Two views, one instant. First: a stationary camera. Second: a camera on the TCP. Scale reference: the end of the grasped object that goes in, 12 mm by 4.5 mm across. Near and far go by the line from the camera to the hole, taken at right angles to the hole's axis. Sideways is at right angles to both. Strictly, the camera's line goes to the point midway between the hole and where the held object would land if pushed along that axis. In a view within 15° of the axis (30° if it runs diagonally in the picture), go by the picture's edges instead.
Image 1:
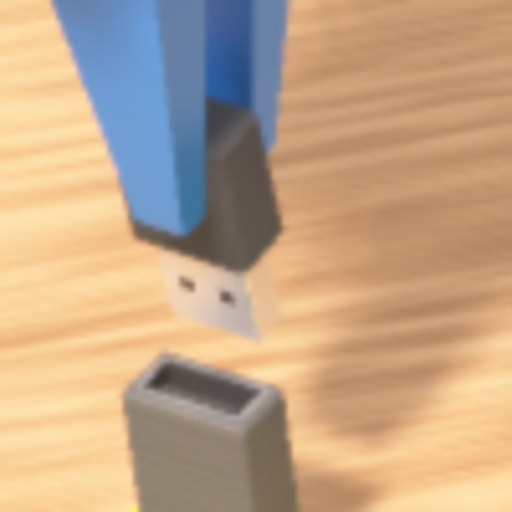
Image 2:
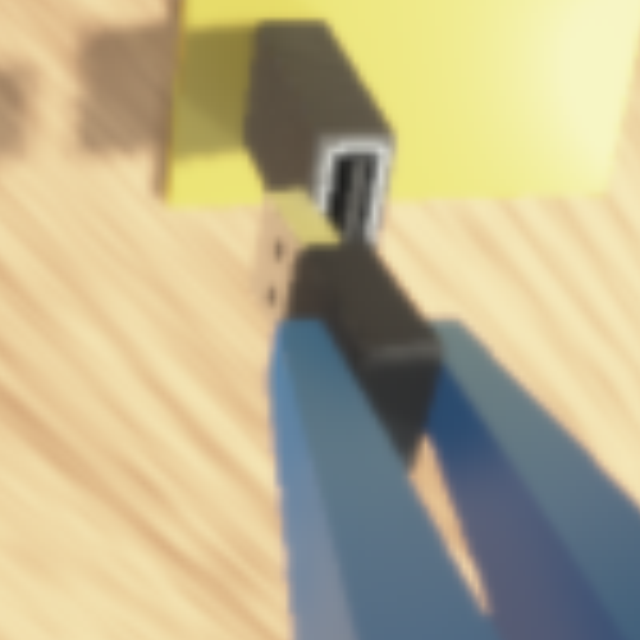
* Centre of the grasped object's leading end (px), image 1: [227, 315]
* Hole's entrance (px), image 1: [202, 388]
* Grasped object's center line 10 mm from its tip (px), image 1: [211, 249]
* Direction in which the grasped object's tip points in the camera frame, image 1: [0.17, 0.66, 0.74]
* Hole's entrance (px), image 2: [348, 204]
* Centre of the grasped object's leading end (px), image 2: [275, 240]
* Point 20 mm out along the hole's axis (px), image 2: [406, 316]
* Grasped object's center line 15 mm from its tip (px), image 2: [332, 325]
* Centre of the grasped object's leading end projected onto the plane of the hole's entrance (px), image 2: [267, 222]
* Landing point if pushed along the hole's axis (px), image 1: [230, 340]
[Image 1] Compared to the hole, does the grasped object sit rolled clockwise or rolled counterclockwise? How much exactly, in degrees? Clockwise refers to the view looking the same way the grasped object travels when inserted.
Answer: Clockwise, 1 degree
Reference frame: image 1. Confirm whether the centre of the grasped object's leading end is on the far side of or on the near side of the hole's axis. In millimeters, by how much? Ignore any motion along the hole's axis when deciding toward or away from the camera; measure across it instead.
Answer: Far side, 7.9 mm
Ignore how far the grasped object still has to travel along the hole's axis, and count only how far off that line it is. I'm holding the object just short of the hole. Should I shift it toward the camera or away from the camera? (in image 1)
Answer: I should shift it toward the camera.
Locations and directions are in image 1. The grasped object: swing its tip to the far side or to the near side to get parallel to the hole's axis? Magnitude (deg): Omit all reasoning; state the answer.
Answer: Near side, 6 degrees
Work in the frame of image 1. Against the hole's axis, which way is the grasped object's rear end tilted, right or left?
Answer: Left
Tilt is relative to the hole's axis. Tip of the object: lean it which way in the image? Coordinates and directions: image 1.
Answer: Left
